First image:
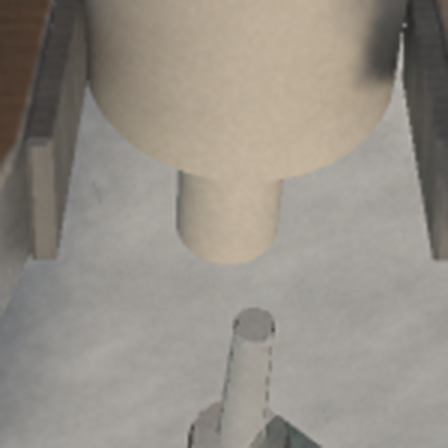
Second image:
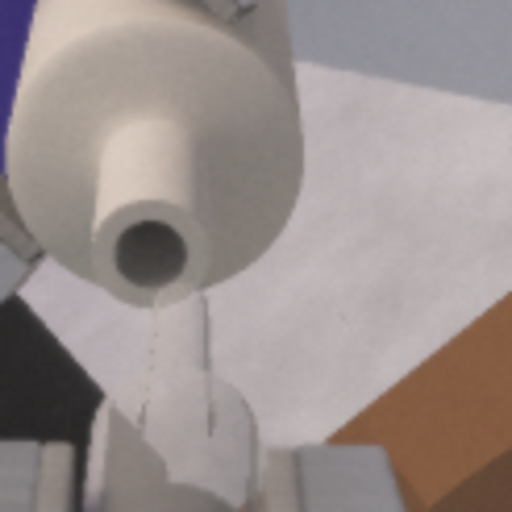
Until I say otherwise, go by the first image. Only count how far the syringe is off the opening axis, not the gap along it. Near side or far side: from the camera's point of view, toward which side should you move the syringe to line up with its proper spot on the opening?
Near side

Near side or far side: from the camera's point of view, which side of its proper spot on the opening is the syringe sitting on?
Far side

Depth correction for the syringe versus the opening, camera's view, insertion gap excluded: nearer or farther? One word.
nearer

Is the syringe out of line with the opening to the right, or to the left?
right
